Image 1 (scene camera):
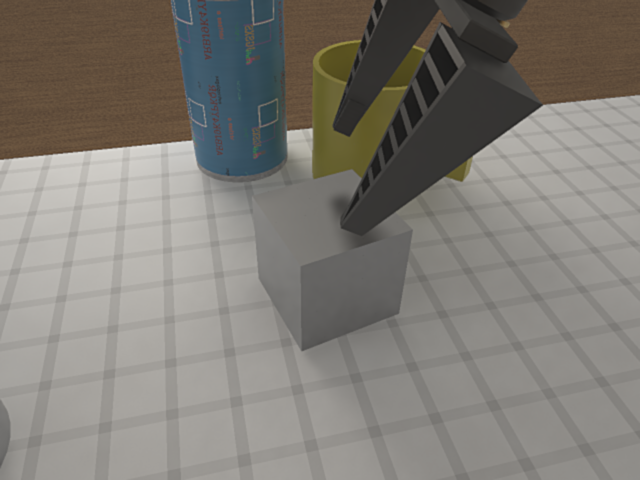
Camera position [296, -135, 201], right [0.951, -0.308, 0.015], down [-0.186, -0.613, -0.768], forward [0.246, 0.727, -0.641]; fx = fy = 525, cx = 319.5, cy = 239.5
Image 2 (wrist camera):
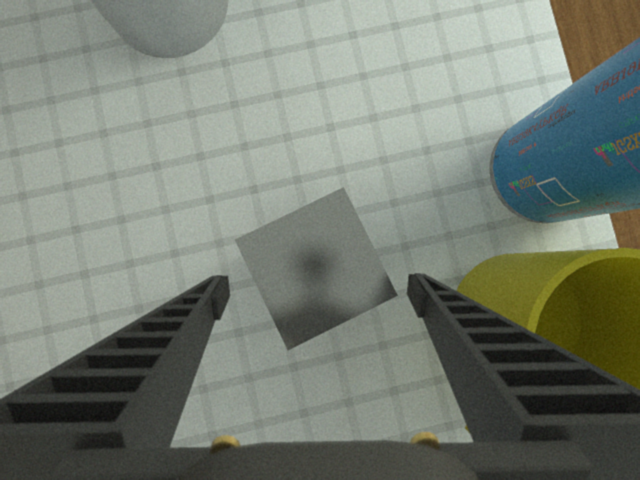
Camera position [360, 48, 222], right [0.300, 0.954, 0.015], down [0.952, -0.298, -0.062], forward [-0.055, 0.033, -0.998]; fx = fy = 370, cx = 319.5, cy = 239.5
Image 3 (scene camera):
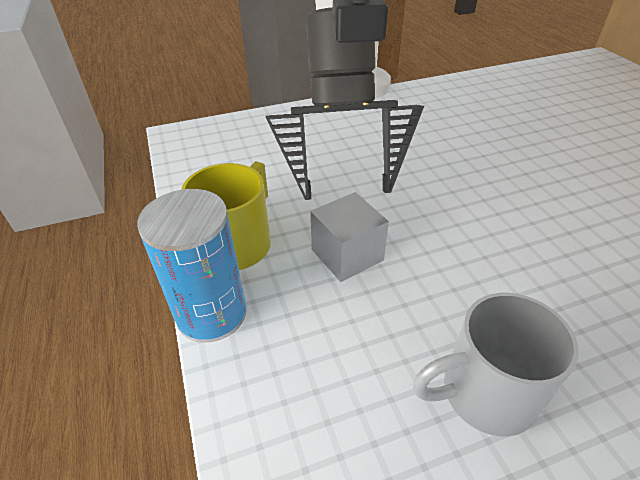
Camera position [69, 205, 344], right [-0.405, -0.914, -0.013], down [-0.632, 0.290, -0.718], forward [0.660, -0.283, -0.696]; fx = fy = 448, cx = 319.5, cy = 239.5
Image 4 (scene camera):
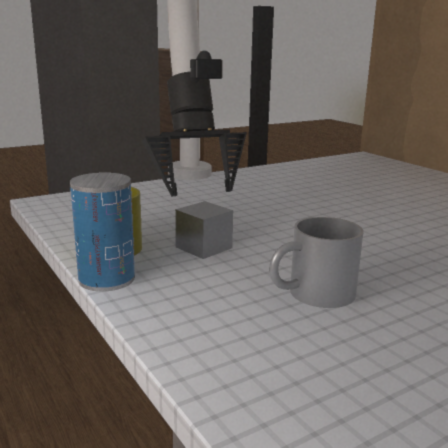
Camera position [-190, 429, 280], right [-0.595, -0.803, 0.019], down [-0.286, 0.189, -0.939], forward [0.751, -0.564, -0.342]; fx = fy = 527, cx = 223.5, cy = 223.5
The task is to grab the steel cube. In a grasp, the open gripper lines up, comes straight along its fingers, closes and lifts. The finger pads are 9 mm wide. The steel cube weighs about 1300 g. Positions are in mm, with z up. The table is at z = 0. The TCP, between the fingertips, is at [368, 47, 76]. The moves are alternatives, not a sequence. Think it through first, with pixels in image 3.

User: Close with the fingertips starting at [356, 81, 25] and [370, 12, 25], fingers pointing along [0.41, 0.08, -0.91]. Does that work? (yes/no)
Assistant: Open fingertips: [320, 250] and [374, 223]
Their height above the table: 25 mm
Way in: clear.
The fingers overlap it by 35 mm from their tips.
Width at the pads: 55 mm
Once gripped, the pads press on it head-on.
Weight: about 1300 g
Center of mass: [348, 236]
The pads can hold that.
Answer: yes

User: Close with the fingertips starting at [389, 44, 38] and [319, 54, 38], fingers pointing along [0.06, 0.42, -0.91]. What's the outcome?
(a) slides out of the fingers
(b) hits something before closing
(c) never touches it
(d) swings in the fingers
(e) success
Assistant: Open fingertips: [340, 212] and [362, 258]
Their height above the table: 38 mm
Way in: a finger hits the steel cube at [350, 194].
Answer: b

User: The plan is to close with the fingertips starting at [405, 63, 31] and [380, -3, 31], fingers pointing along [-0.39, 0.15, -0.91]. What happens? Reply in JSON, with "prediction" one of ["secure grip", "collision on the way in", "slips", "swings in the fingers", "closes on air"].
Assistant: Open fingertips: [317, 212] and [382, 209]
Their height above the table: 31 mm
Way in: clear.
The fingers overlap it by 14 mm from their tips.
They meet a corner or a slope.
That's too steep for friction to hold.
Answer: {"prediction": "slips"}

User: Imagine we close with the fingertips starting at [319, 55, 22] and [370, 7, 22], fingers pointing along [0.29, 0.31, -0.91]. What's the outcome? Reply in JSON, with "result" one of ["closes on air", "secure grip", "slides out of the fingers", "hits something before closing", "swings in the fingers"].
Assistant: Open fingertips: [361, 270] and [379, 224]
Their height above the table: 22 mm
Way in: clear.
The fingers overlap it by 35 mm from their tips.
They meet a corner or a slope.
That's too steep for friction to hold.
Answer: {"result": "slides out of the fingers"}

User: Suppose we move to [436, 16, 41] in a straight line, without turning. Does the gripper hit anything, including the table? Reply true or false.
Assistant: Path of the gripper's tip: [347, 195] to [344, 178]
Height above the table: 76 mm to 41 mm
Nothing is in the way.
Answer: false

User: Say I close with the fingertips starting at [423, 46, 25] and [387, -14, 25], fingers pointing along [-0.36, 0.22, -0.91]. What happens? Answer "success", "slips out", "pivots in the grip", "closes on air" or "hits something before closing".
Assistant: Open fingertips: [325, 203] and [388, 207]
Their height above the table: 25 mm
Way in: clear.
Between the pads: nothing. They close 13 mm to the side of it.
Answer: closes on air
